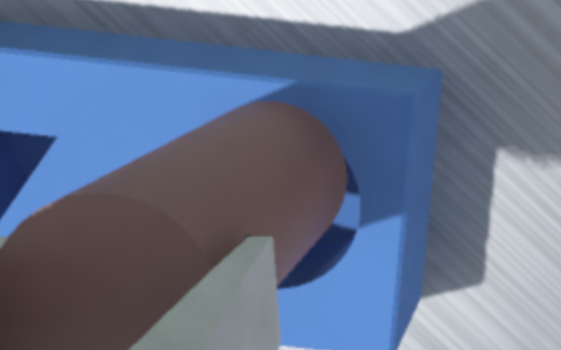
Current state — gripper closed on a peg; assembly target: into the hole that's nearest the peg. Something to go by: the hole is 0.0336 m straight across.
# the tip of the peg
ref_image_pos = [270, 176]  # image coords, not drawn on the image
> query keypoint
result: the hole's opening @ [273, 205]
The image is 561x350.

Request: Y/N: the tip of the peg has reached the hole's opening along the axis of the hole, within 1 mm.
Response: yes
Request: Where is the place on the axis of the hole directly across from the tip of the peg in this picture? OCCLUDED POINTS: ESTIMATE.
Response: [273, 205]
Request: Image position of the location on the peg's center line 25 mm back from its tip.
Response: [222, 214]
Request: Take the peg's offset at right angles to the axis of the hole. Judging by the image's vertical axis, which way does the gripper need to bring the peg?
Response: Down
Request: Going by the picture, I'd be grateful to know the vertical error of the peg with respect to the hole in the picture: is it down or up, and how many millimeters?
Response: Up, 5.6 mm
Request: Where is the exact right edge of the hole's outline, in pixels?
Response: [360, 205]
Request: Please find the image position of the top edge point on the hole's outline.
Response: [270, 119]
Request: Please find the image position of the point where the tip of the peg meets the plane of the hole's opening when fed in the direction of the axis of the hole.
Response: [270, 176]
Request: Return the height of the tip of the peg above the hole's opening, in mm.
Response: 0.2
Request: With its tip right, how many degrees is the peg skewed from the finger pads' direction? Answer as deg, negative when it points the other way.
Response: 0
